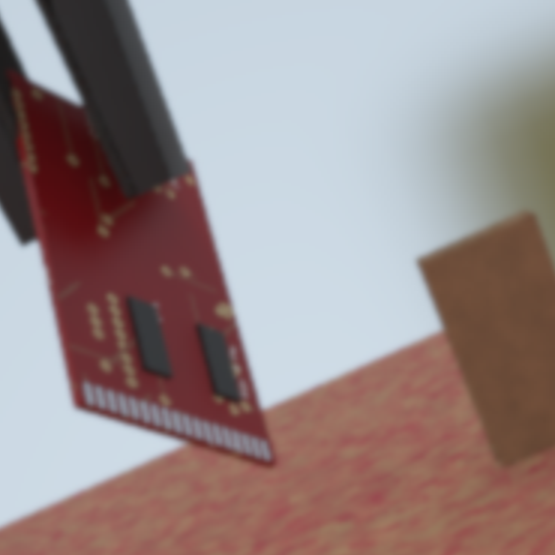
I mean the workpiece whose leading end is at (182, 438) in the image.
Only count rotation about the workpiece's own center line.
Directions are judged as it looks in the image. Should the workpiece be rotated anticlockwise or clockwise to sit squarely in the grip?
clockwise
